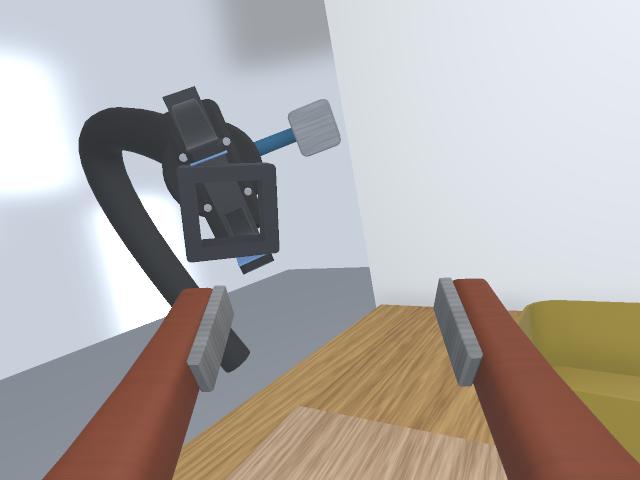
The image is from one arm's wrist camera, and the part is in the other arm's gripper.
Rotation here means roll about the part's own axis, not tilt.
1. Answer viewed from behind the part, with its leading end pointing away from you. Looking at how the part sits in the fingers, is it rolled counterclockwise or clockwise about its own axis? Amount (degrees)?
counterclockwise, 19 degrees
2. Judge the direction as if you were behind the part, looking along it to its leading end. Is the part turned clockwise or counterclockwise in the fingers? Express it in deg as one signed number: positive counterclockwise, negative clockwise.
+19
